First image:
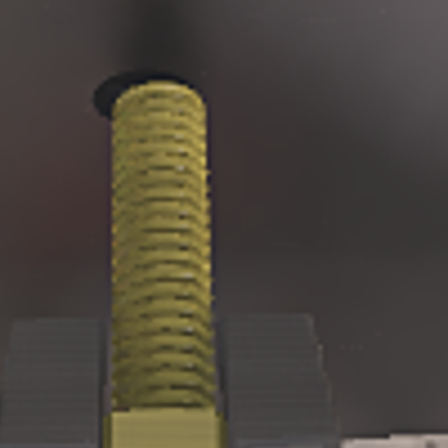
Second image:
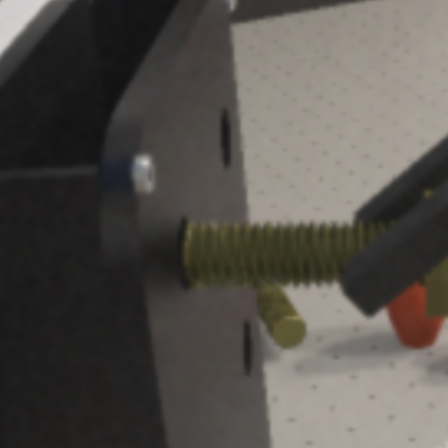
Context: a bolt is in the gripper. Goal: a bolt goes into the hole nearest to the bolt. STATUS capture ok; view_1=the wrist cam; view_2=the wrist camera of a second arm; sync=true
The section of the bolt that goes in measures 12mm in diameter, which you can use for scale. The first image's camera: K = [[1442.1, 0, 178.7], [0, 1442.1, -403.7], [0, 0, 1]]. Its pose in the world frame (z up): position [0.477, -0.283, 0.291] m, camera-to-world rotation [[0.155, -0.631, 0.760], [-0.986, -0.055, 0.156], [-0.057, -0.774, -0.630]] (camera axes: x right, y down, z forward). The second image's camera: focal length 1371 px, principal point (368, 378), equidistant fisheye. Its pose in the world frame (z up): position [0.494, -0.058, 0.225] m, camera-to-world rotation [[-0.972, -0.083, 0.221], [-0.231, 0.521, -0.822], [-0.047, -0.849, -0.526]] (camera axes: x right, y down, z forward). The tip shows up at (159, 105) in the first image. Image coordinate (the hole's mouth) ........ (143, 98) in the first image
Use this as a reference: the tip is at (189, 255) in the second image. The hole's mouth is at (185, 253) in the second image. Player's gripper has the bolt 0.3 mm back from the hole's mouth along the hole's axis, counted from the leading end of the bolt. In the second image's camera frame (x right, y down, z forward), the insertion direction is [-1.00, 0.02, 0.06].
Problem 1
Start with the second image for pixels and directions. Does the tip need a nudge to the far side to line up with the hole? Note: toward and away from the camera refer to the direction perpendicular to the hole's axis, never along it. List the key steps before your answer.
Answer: The second image: tip at (189, 255), hole at (185, 253)
The first image: tip at (159, 105), hole at (143, 98)
Let g be the gap along the axis, d the offset away from the second image's camera, and s the offset downward in the second image
s ≈ 0.3 mm
In the second image it looks 0.7 mm out along the axis: 0.98 g + 0.19 d = 0.7
In the first image it looks 2.0 mm across the axis (right is positive): 0.92 d - 0.39 s = 2.0
Solving: g = 0.3 mm, d = 2.3 mm
Answer: No
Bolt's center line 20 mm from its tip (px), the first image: (161, 257)
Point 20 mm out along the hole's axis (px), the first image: (146, 249)
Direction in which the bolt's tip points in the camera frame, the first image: [-0.02, -0.64, 0.77]
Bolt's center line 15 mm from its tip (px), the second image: (275, 254)
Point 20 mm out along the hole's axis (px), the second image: (301, 250)
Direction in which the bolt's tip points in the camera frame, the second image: [-1.00, 0.00, 0.06]
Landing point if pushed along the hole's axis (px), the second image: (188, 255)
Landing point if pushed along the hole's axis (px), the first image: (159, 103)

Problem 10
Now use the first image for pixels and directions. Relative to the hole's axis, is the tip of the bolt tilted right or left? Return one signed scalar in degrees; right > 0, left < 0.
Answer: +1

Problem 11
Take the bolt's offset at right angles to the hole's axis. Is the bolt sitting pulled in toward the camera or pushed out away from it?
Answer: Pushed out away from the camera, 1.3 mm.

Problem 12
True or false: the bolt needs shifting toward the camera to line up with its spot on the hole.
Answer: True
